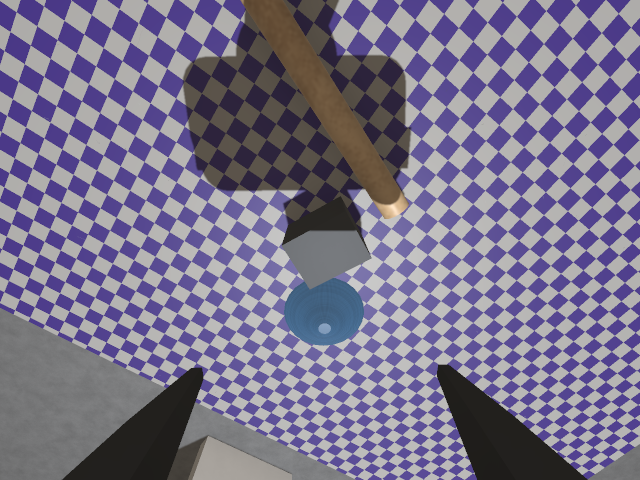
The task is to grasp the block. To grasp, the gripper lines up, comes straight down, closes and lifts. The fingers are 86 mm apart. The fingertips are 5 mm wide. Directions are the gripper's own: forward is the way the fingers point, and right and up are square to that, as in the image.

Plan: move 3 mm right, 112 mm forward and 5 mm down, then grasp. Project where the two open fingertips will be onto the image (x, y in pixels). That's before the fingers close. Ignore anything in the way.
(263, 260) and (383, 259)

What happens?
It slips out as the fingers close.
